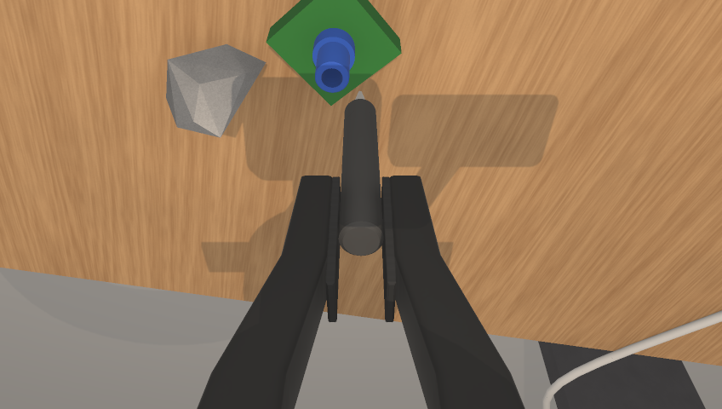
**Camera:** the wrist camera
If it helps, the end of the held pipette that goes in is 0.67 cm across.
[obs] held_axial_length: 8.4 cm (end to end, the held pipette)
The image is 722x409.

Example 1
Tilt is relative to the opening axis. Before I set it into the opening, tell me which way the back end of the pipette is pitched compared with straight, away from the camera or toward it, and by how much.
Toward the camera by 6.7°
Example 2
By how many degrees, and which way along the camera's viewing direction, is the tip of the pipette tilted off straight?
6.7° away from the camera
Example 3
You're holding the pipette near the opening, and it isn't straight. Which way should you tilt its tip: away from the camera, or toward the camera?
toward
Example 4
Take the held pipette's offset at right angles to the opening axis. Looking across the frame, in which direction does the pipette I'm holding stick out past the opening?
To the right.
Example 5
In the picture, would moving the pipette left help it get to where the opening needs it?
Yes
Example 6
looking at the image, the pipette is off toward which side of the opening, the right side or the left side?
the right side
